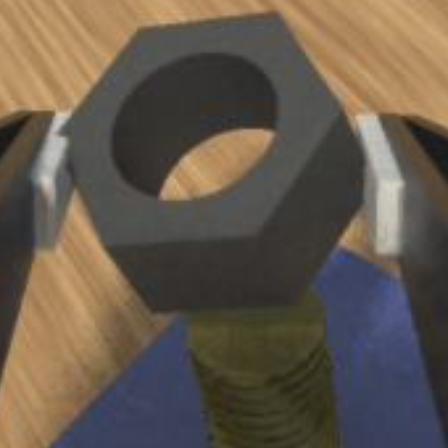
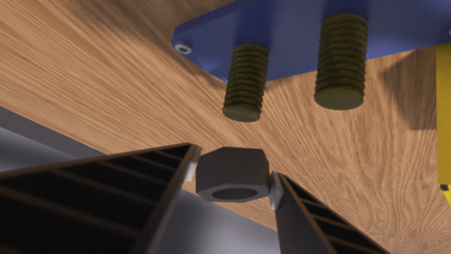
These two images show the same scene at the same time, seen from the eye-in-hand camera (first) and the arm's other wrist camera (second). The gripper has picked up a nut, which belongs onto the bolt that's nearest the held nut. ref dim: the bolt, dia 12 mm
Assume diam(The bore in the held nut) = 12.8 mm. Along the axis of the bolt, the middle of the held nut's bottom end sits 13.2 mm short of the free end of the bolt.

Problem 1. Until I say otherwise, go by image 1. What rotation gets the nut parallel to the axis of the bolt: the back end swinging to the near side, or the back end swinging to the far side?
Far side
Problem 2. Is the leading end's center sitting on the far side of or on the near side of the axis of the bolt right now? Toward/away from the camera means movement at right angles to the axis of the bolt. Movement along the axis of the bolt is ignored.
Far side
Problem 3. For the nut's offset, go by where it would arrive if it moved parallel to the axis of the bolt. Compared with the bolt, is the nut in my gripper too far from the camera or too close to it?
It's too far from the camera.
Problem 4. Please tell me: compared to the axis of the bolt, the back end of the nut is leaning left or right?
Left
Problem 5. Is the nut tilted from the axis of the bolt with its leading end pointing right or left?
Right
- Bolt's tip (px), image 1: (253, 315)
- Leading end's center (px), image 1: (235, 198)
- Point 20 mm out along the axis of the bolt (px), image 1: (224, 149)
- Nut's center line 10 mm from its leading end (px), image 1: (194, 125)
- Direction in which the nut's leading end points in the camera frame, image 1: [0.33, 0.63, 0.71]
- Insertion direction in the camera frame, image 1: [0.14, 0.75, 0.64]
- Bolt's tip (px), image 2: (241, 115)
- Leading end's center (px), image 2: (233, 159)
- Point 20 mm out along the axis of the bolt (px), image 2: (229, 181)
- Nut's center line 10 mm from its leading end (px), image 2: (234, 193)
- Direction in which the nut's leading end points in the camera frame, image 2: [-0.04, -0.91, 0.42]
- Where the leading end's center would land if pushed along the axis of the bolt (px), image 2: (240, 117)
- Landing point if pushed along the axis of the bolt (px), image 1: (254, 303)
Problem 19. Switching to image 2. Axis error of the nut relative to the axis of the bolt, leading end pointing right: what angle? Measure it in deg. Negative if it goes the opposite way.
-12
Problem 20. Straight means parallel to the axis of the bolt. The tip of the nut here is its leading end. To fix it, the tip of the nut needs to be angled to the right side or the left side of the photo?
It needs to be angled to the right side.
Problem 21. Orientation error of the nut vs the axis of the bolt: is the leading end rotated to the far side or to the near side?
Far side
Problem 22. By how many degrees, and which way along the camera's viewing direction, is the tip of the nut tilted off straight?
7° away from the camera
